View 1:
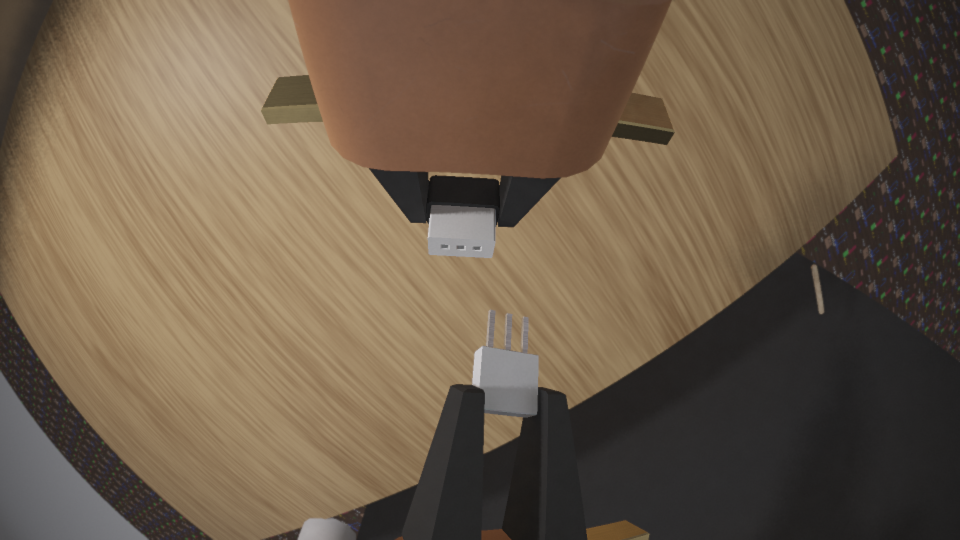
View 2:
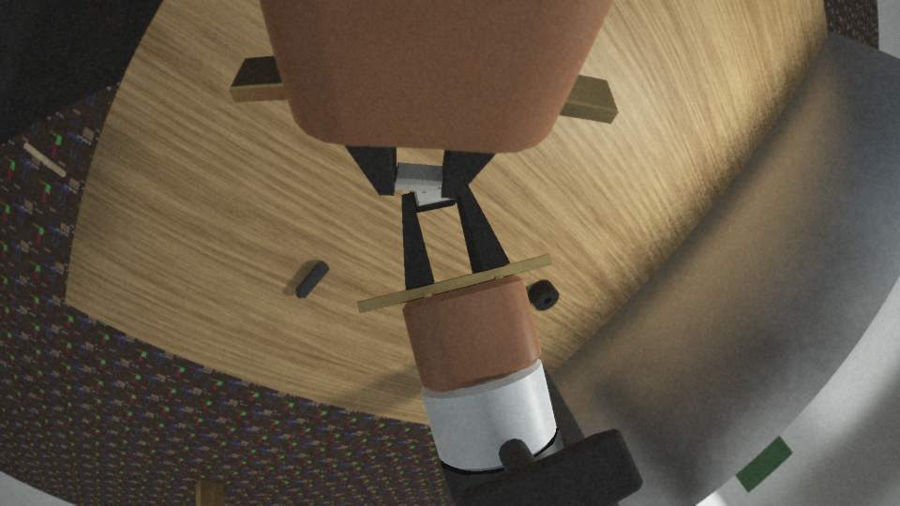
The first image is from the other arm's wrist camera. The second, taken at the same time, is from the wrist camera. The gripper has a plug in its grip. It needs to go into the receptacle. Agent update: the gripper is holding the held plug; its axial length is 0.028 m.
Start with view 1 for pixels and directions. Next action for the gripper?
Swing the plug's back end 3.5° right, pivoting on its tip. Twist it 14.9° counterclockwise, as seen from its back end. Move the plug 14 mm left and 4 mm to the far side. Then push it straight in.

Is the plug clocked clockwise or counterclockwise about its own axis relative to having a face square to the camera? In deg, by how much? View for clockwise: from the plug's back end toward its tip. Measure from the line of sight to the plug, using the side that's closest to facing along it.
clockwise, 22.2°
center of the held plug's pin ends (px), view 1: [508, 314]
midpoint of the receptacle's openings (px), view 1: [461, 247]
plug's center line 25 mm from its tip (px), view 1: [504, 402]
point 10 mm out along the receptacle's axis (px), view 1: [459, 276]
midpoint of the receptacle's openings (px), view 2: [437, 187]
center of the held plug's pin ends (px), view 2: [412, 190]
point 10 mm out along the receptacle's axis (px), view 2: [439, 181]
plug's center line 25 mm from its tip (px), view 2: [419, 174]
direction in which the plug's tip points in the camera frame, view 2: [-0.21, 0.08, 0.97]
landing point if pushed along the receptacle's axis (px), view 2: [410, 201]
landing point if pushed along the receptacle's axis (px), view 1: [507, 242]
